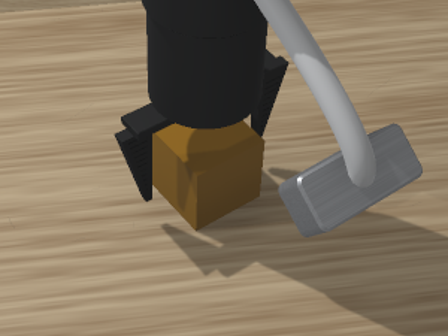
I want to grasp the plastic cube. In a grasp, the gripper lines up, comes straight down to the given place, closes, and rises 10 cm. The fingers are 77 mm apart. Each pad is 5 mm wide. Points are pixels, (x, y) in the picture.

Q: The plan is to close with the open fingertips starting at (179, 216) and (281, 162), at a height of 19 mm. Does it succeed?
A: Yes.
